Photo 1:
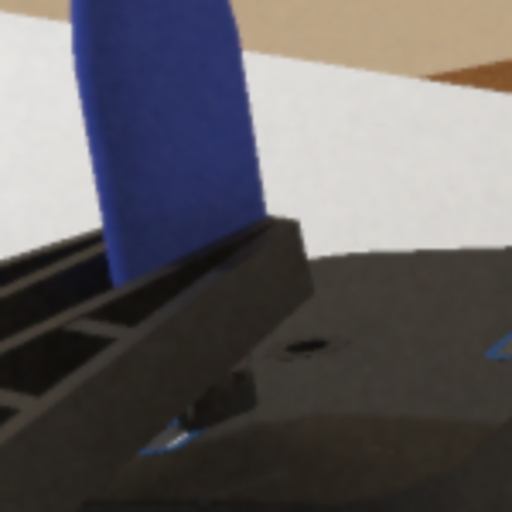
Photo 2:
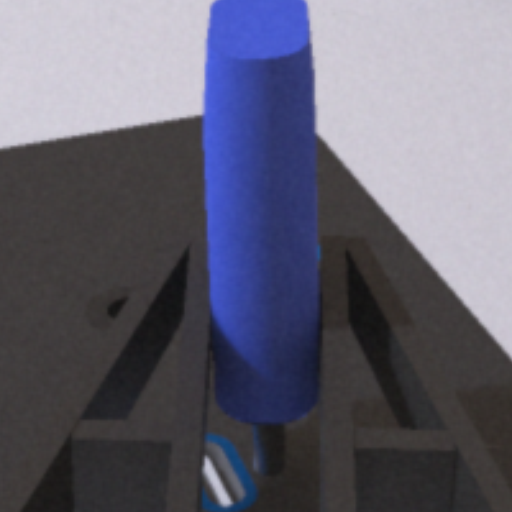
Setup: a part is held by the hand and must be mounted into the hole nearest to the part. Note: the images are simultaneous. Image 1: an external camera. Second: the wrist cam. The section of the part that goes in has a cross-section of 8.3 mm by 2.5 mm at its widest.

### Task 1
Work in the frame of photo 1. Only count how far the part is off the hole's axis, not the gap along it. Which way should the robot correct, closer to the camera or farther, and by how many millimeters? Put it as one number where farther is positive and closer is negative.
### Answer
+2 mm

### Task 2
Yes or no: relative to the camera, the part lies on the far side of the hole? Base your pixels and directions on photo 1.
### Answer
No

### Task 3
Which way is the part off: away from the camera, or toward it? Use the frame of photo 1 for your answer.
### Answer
toward

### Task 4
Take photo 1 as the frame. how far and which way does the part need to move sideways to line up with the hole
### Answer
4 mm left

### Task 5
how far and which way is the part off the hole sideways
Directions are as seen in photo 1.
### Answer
4 mm right

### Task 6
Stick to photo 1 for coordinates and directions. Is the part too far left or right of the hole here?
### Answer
right
